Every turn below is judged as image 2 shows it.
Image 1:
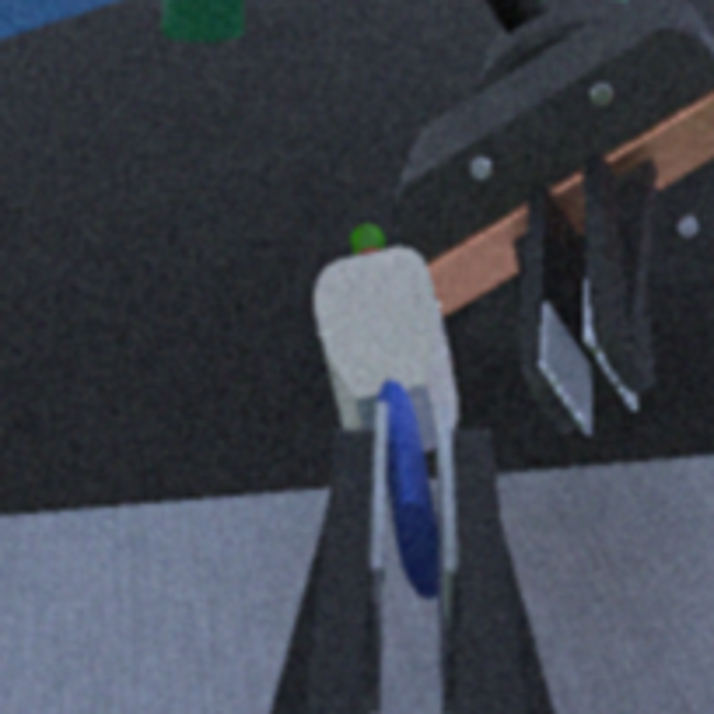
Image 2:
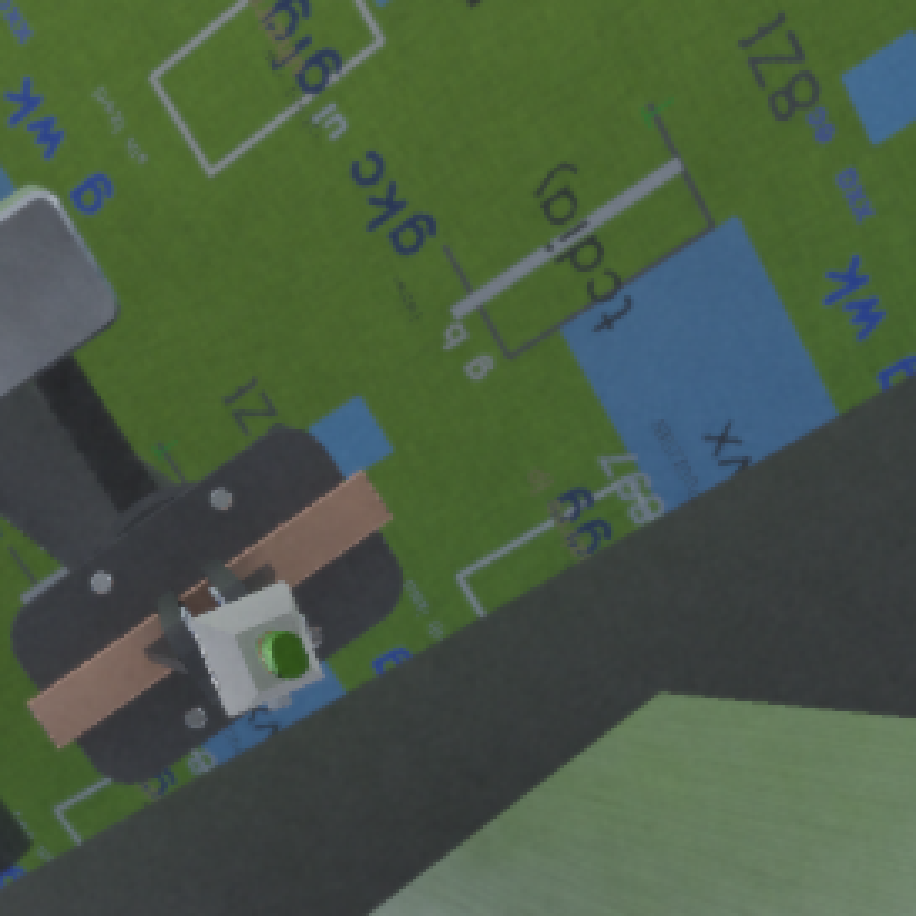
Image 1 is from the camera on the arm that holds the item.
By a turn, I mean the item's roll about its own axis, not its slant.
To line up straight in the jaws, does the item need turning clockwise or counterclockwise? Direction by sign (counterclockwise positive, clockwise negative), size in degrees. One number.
12.3
